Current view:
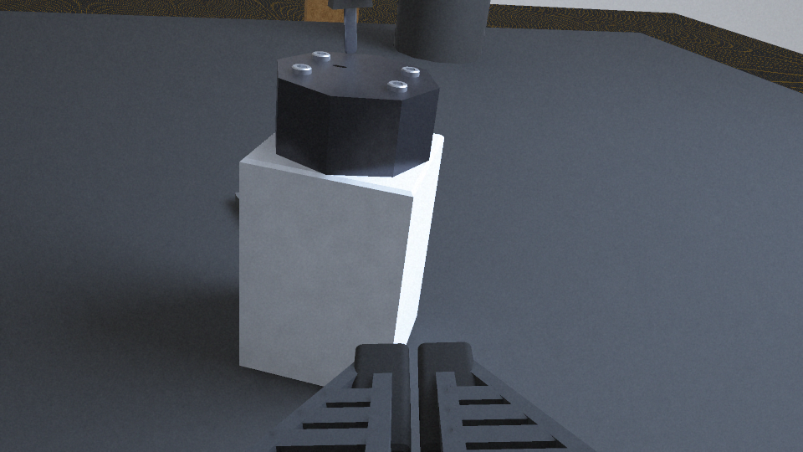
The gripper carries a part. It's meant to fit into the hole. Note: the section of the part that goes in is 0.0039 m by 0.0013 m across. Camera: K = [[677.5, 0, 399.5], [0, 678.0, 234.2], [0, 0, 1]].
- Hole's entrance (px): (339, 66)
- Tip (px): (350, 52)
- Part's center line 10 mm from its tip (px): (350, 18)
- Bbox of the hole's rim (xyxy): [332, 64, 346, 67]
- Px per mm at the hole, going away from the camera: 1.0
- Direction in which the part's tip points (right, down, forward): [-0.03, 0.85, 0.53]
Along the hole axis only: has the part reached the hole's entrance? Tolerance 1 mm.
Yes
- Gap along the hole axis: 0.3 mm
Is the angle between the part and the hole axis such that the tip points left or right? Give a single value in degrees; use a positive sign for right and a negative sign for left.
5
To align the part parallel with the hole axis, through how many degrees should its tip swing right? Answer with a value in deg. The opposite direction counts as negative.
-5
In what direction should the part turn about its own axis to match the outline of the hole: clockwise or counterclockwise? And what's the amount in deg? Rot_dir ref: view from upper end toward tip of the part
Hard to tell from this view: probably between 68 deg clockwise and 32 deg clockwise. I'd look again from closer, or from another side.
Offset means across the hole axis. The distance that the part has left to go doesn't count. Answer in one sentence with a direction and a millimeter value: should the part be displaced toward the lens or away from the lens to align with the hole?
It should be displaced 14.9 mm toward the lens.
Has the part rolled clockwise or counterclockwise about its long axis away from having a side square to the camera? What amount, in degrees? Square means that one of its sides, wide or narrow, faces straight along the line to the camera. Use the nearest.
Unclear from this view: somewhere between 1 deg clockwise and 35 deg counterclockwise. I'd look again from closer, or from another side.
